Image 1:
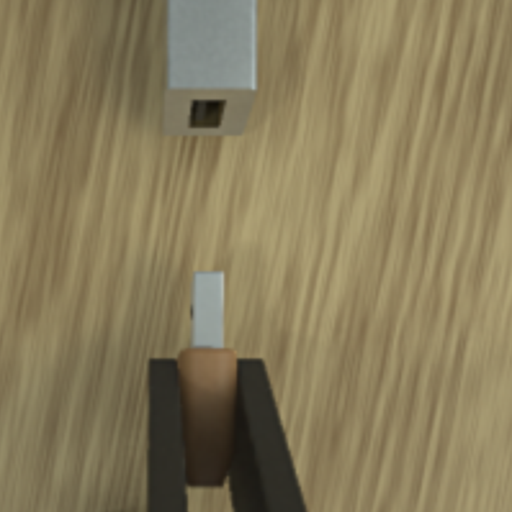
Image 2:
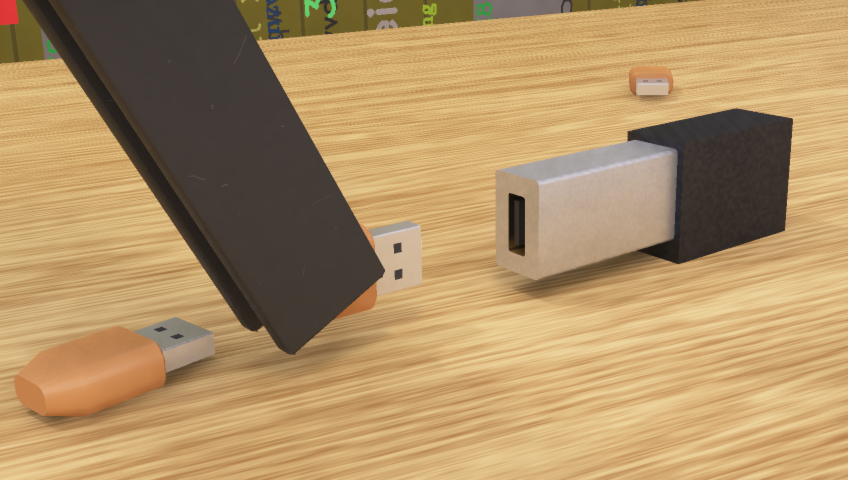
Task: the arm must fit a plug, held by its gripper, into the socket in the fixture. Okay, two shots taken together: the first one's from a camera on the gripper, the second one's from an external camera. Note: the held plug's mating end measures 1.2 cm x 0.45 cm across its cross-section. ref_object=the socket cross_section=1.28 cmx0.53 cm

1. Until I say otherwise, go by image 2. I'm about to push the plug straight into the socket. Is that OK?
Yes. It's lined up and straight, so slide it straight in.
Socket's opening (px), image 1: [206, 114]
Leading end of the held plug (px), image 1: [205, 277]
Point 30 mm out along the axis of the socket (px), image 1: [206, 303]
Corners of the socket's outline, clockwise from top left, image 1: [191, 99], [226, 99], [219, 127], [188, 127]
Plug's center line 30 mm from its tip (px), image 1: [204, 464]
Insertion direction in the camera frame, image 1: [0.00, -1.00, -0.02]
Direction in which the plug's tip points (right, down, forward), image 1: [0.00, -1.00, -0.02]
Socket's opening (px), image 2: [516, 224]
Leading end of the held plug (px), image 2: [415, 252]
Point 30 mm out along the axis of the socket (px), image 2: [397, 255]
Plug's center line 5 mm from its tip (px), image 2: [394, 257]
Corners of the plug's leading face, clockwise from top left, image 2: [407, 220], [421, 225], [423, 284], [409, 278]
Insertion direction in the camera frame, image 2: [0.80, -0.20, 0.56]
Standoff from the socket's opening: 26 mm
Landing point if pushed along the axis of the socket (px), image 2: [516, 226]
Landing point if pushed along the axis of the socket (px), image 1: [206, 114]
